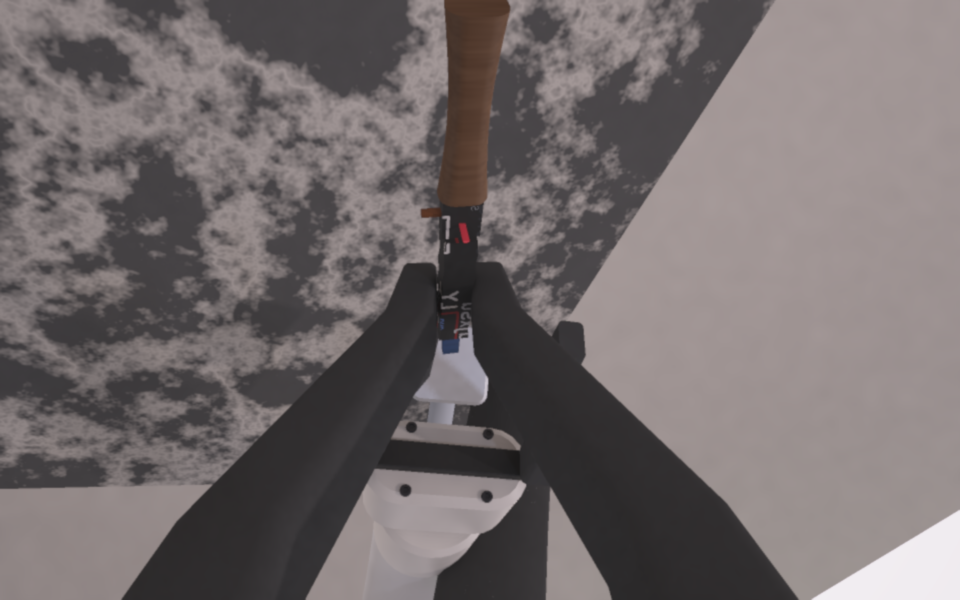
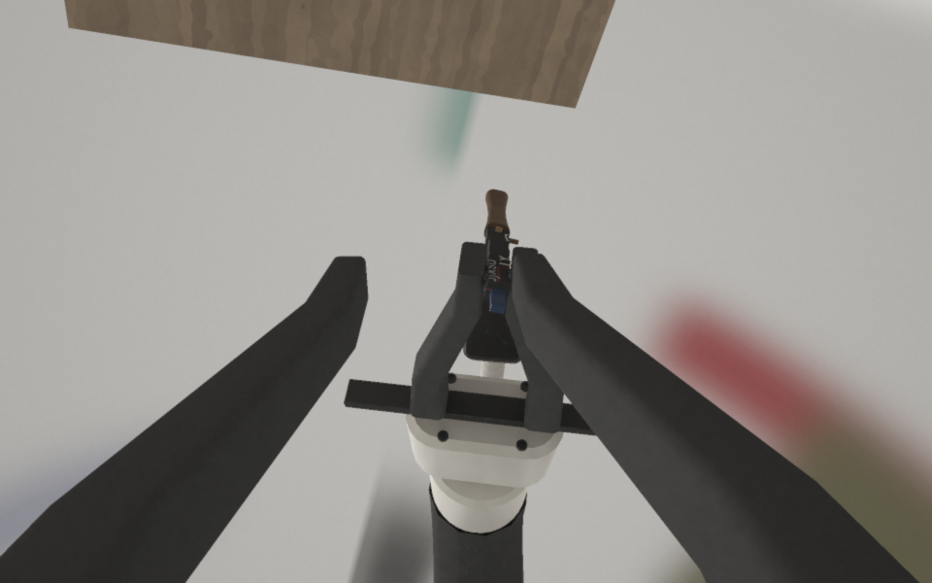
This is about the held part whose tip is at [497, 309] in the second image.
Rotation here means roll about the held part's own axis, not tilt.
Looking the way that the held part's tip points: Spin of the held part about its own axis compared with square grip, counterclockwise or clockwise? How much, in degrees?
counterclockwise, 8.5°
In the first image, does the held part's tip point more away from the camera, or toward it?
away
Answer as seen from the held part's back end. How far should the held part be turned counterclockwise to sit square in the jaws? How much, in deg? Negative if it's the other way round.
-8.5
